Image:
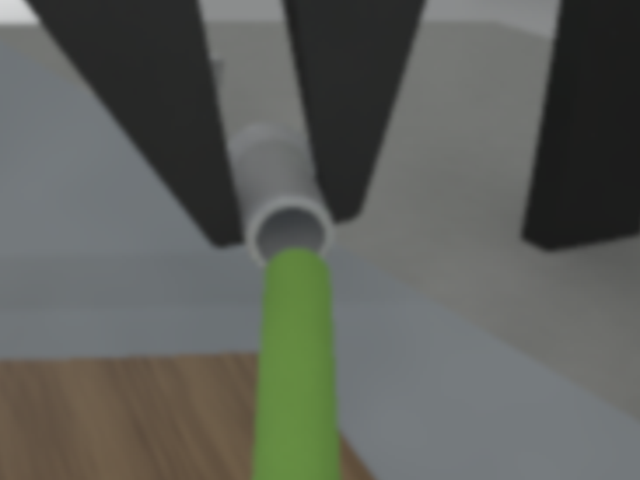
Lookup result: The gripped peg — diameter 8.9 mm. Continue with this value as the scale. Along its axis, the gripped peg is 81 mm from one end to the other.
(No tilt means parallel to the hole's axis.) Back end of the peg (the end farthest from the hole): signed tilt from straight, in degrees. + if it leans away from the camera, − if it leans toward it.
-4°

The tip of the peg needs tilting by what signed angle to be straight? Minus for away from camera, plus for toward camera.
+4°

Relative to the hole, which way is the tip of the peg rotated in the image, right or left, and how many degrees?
Right, 8 degrees

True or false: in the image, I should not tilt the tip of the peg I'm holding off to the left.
False

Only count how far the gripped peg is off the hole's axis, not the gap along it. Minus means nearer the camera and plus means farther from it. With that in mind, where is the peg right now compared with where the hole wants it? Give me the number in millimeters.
+2 mm

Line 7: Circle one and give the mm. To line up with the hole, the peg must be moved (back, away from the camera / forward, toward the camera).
Forward, toward the camera, 2 mm

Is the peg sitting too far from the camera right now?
Yes
